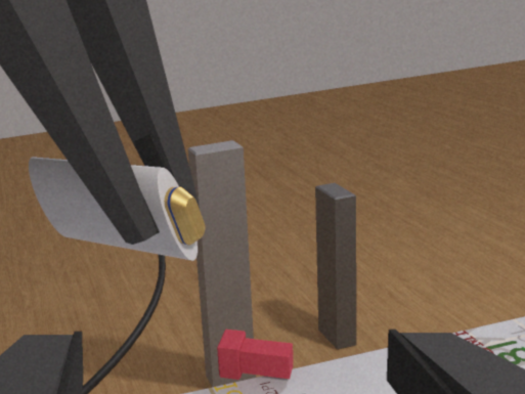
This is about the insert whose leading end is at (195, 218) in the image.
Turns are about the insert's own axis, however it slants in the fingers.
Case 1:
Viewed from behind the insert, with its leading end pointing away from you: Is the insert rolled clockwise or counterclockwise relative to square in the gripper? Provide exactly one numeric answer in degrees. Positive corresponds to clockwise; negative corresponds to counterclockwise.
19

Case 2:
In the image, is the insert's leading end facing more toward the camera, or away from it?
toward

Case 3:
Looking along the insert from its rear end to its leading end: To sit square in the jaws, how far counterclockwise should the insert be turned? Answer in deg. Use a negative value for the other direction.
19
